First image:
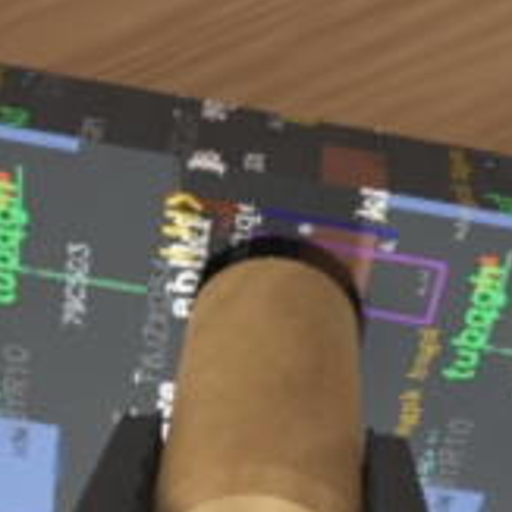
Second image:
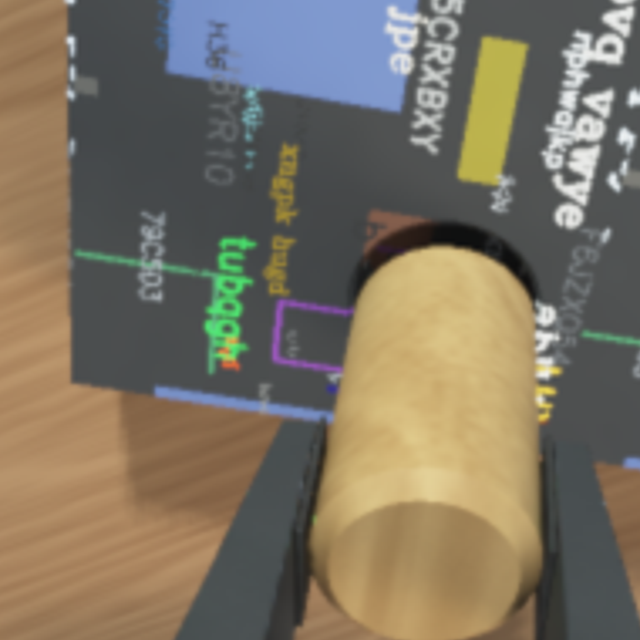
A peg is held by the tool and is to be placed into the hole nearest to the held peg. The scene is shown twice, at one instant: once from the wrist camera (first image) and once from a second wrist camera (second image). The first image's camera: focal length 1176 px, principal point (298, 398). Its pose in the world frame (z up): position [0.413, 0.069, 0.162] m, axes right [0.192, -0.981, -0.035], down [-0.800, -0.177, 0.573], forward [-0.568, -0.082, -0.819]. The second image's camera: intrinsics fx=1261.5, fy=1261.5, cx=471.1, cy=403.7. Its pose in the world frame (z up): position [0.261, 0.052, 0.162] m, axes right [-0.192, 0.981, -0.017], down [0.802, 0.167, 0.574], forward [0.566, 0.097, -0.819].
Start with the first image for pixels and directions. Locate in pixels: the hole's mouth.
(276, 314)
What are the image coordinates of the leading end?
(273, 324)
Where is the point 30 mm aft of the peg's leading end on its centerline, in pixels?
(260, 475)
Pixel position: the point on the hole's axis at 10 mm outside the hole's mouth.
(272, 357)
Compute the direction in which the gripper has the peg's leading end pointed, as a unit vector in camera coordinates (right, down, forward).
[0.03, -0.57, 0.82]
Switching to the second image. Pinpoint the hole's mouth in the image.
(444, 308)
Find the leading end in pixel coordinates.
(445, 319)
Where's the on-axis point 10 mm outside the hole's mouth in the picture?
(440, 354)
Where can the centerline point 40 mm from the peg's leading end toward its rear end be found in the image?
(426, 549)
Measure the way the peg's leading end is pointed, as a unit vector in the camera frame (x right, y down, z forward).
[0.03, -0.57, 0.82]
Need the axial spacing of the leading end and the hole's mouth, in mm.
2 mm
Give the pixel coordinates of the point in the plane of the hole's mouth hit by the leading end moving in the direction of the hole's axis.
(446, 308)
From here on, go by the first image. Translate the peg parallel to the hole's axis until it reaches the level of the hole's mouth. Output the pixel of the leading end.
(274, 314)
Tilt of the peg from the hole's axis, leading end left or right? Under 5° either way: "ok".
ok
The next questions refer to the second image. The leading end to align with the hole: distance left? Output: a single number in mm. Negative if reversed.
0
